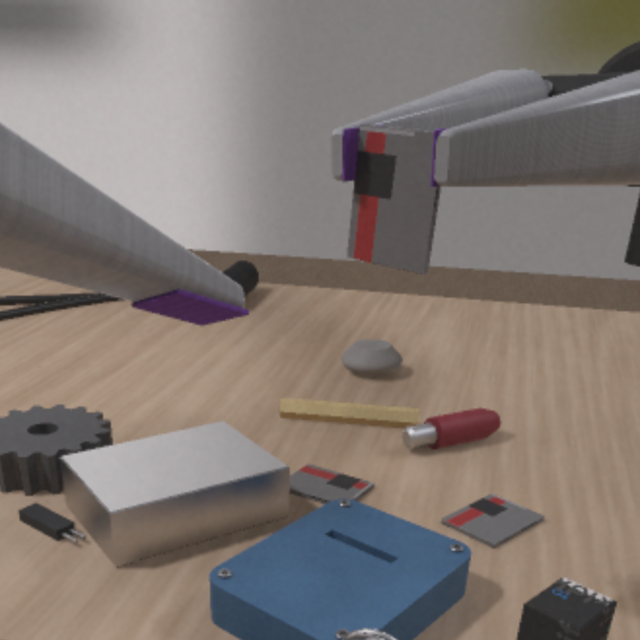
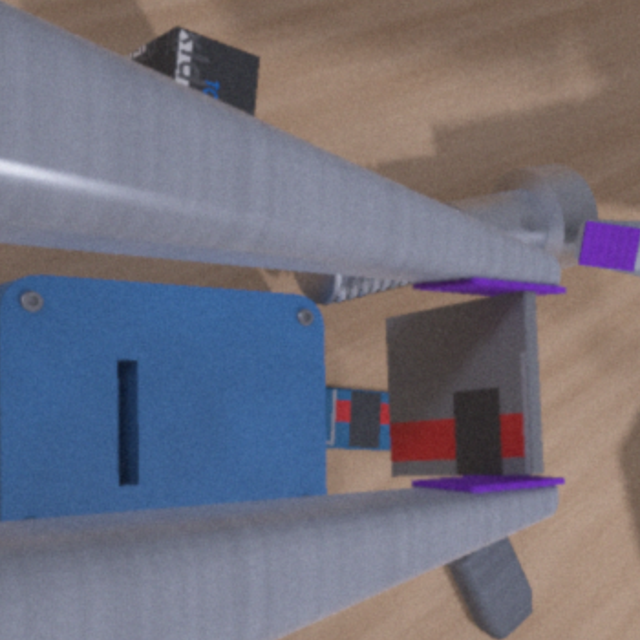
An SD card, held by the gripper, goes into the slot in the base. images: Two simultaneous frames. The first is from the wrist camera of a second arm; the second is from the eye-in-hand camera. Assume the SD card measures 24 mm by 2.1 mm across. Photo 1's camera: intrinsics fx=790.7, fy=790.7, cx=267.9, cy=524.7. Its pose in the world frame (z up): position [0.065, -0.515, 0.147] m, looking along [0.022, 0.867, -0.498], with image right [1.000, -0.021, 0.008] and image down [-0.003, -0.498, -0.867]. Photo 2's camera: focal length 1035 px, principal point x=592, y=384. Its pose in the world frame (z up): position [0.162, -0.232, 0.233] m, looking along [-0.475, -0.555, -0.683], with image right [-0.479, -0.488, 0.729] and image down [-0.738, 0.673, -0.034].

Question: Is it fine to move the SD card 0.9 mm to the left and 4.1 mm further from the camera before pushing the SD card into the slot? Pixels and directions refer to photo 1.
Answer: No. Tilt the SD card's tail end 3 deg to the left, pivoting on its leading end. Then make that move, and guide it straight in.
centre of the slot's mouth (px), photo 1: x=360, y=546
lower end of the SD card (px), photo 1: x=386, y=265
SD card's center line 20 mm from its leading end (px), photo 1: x=396, y=182
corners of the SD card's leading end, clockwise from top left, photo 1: x=346, y=257, x=351, y=256, x=427, y=273, x=423, y=274
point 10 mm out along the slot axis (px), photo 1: x=362, y=518
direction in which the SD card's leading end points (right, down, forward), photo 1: [-0.06, 0.86, 0.50]
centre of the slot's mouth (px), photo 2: x=128, y=422
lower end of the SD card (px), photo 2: x=393, y=397
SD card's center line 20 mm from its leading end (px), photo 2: x=476, y=387
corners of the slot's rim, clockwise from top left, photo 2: x=117, y=359, x=137, y=359, x=139, y=484, x=118, y=486
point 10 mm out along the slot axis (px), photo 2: x=149, y=422
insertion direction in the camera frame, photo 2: [-0.73, 0.03, 0.68]
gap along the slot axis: 88.1 mm
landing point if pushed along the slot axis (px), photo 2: x=142, y=407
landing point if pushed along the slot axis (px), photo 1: x=363, y=553

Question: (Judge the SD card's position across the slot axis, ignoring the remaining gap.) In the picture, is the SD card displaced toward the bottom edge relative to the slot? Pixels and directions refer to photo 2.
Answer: No

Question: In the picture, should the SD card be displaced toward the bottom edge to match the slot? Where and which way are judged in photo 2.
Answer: Yes
